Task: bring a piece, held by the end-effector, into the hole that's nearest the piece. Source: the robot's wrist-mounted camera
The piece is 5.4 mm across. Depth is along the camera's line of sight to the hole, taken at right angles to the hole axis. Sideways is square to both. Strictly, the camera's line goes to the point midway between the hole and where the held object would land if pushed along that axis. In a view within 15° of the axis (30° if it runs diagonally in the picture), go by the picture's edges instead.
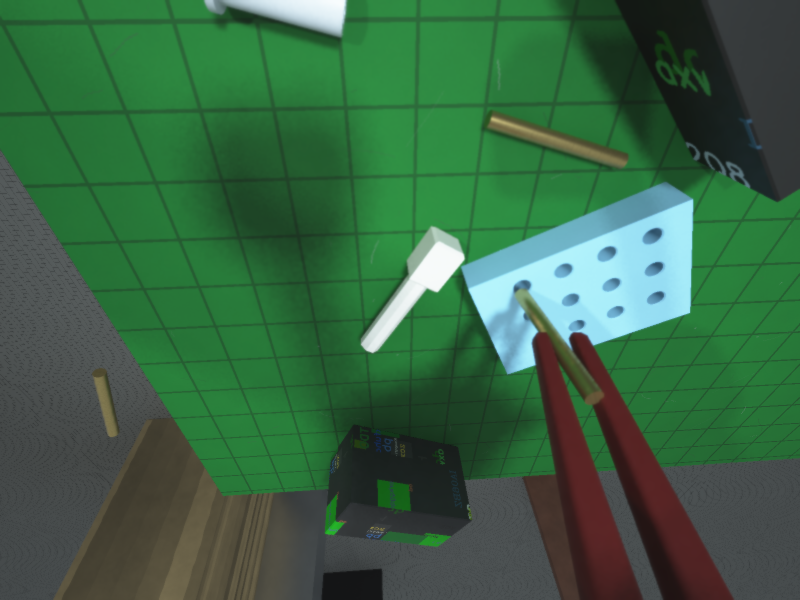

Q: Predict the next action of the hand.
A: Tilt the piece's rear end 5° to the left, pivoting on its tip. Move the piece 1 mm to the right and 1 mm nearer to the camera. Then push it straight in.
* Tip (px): (521, 294)
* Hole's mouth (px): (522, 287)
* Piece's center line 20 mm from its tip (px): (545, 328)
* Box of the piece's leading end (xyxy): [514, 288, 528, 300]
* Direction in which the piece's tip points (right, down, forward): [-0.14, -0.58, 0.80]
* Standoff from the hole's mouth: 2 mm
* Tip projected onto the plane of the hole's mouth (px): (519, 290)
